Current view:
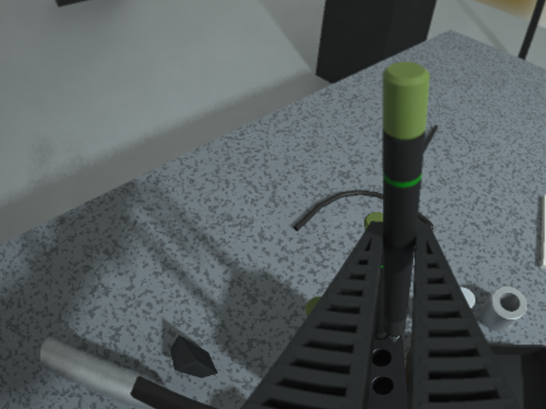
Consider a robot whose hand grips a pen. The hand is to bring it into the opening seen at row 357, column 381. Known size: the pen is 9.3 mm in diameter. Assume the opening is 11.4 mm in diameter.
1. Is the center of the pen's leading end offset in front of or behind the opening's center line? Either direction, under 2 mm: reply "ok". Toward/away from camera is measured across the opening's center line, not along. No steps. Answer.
in front
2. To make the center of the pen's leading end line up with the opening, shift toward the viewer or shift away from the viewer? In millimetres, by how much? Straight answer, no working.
4.7 mm away
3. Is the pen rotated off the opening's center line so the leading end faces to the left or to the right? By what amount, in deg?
0.1° left
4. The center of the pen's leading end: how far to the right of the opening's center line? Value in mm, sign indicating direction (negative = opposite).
6.3
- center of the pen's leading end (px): (393, 342)
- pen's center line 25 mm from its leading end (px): (394, 324)
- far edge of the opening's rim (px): (381, 348)
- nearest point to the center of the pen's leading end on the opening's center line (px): (380, 333)
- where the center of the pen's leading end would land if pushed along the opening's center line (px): (392, 364)
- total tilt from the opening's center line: 0.1°
